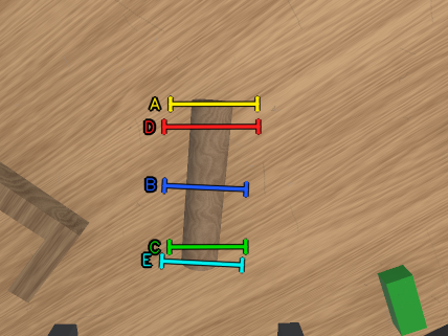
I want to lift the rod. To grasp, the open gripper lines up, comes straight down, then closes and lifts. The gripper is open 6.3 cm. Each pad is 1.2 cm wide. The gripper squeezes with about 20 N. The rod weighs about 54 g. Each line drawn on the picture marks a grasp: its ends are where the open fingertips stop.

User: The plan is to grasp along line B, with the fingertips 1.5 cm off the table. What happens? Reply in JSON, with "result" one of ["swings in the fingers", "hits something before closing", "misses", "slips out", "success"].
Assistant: {"result": "success"}
